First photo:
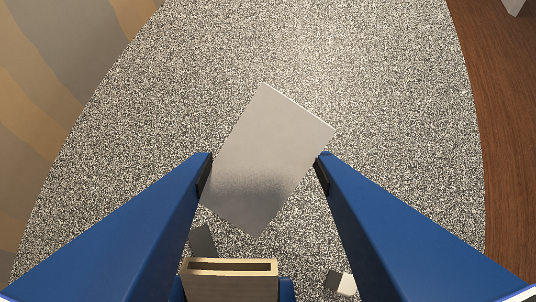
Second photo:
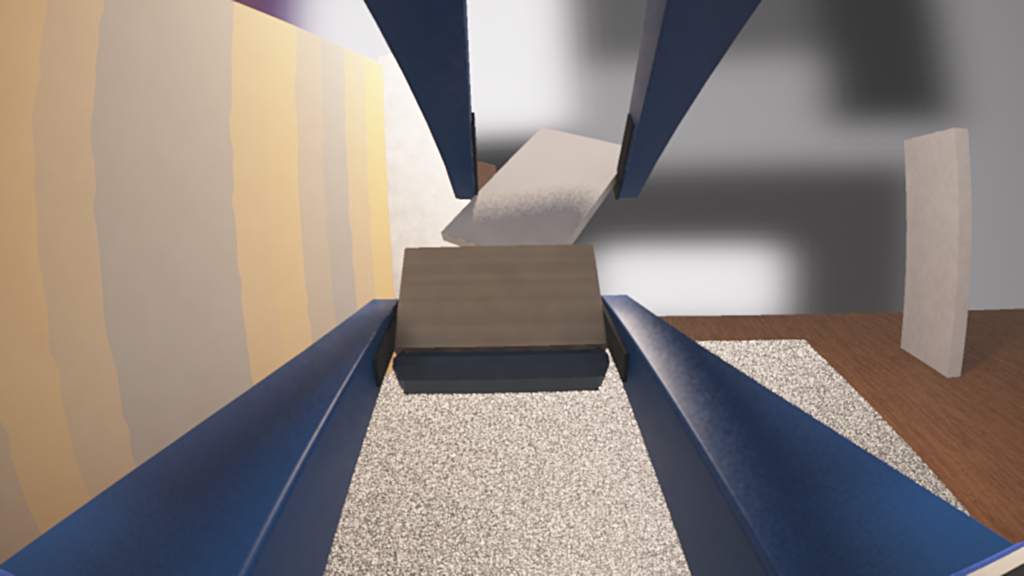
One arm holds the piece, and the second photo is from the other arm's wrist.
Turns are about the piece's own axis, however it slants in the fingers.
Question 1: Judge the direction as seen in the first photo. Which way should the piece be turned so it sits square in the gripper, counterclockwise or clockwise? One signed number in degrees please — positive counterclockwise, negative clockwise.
9

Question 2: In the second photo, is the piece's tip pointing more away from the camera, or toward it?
Toward
